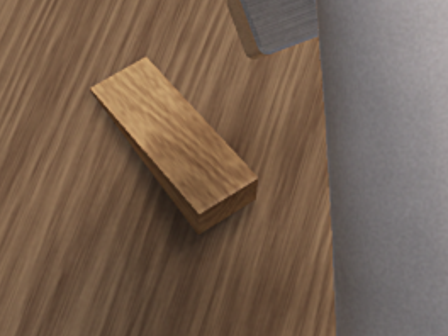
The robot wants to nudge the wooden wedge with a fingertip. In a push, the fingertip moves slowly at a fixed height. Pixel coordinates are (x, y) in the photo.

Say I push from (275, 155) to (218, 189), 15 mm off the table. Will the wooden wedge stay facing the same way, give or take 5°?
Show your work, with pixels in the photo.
In the photo, it goes mostly left.
The center of mass is at (185, 155). Projected to the push's height, it's at (185, 149).
The push's line passes below the center of mass.
Pushing left, below the center of mass, turns it clockwise.
Answer: No
